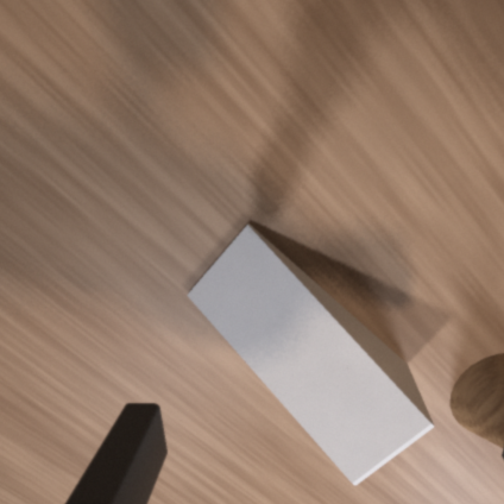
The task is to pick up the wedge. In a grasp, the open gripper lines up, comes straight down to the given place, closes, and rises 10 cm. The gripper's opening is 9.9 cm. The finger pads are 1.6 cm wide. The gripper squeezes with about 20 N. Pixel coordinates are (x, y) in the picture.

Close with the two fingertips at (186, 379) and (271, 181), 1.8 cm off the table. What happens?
The fingers miss it, and close on air.
